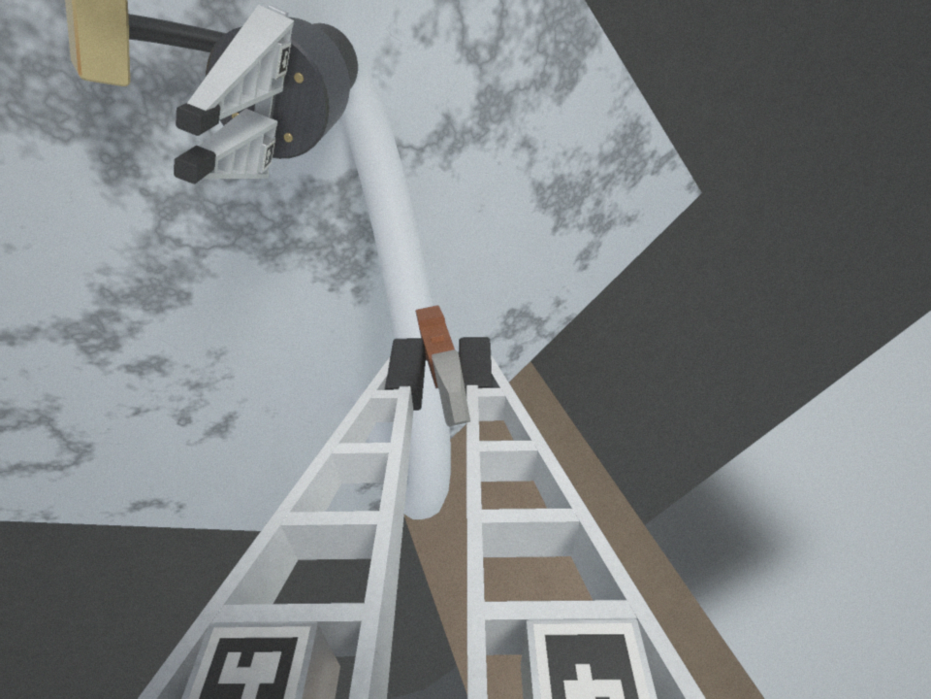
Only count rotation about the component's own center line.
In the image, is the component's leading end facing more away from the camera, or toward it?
away
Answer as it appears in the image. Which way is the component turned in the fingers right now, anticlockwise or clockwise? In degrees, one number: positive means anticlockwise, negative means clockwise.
9
